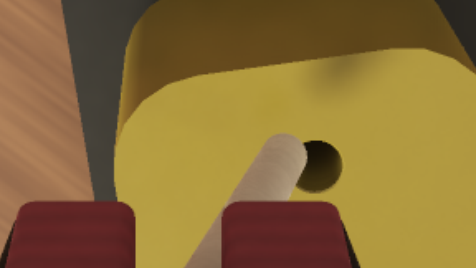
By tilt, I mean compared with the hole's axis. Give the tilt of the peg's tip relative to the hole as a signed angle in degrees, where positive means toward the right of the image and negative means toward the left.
+10.9°
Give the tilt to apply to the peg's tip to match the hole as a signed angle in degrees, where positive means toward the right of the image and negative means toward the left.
-10.9°
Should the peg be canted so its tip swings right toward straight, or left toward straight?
Left
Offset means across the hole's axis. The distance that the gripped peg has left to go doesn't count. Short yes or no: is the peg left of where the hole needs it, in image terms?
Yes
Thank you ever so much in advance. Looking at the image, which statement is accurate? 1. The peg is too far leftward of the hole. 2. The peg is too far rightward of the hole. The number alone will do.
1
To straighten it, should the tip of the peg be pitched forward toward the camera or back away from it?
The tip should be pitched forward toward the camera.
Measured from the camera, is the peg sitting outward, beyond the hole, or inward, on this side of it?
Inward
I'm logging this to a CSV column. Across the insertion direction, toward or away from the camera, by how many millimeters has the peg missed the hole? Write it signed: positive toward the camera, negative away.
5.3
